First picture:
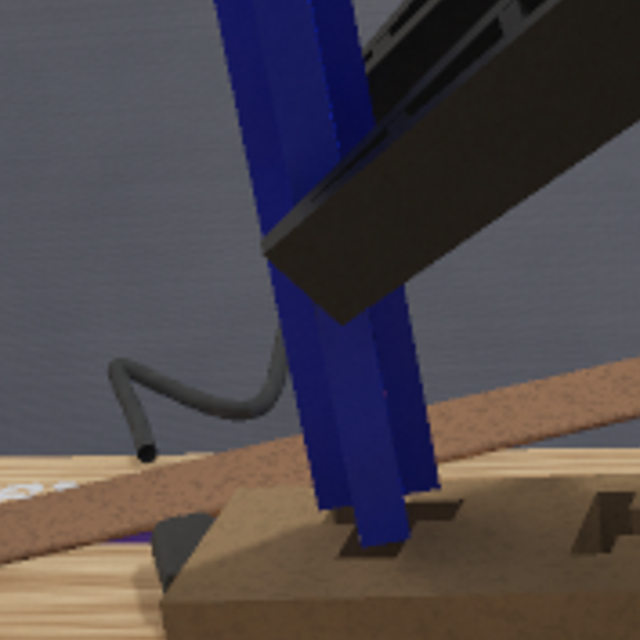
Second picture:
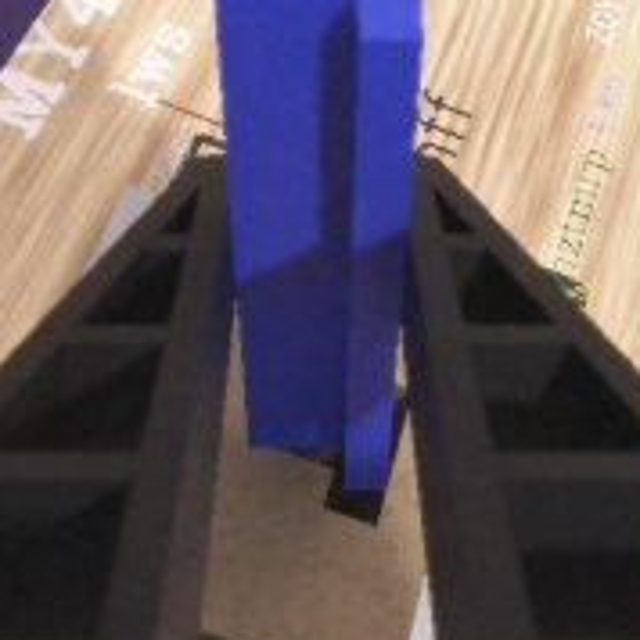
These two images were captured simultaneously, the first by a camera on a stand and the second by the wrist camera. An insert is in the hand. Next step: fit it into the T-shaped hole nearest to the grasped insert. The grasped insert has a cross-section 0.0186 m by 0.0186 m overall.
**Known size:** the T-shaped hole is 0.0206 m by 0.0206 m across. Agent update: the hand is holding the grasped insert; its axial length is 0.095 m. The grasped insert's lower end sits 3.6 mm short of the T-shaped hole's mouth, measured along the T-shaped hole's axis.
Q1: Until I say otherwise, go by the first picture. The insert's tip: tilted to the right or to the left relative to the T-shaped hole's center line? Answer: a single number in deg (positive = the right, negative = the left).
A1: 2
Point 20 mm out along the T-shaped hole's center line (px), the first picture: (363, 406)
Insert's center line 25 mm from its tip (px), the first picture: (353, 365)
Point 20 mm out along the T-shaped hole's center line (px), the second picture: (346, 370)
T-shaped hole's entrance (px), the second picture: (325, 431)
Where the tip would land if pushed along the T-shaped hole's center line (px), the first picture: (384, 534)
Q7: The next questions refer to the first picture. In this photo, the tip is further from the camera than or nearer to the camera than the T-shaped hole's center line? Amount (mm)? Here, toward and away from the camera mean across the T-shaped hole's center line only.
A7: 1.8 mm nearer
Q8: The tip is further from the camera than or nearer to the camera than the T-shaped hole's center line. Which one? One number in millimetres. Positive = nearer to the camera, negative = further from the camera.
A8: 1.8
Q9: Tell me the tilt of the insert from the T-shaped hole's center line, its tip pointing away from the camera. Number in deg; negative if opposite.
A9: 7
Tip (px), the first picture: (381, 512)
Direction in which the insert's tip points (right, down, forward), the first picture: [0.21, 0.84, 0.49]
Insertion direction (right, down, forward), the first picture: [0.18, 0.91, 0.38]
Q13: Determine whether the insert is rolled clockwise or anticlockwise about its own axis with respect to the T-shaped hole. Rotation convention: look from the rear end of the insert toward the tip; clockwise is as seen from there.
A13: Anticlockwise
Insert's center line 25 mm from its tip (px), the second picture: (316, 334)
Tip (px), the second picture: (316, 422)
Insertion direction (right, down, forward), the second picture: [-0.13, 0.66, 0.74]
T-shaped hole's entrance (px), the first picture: (382, 529)
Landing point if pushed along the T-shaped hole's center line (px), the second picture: (313, 433)
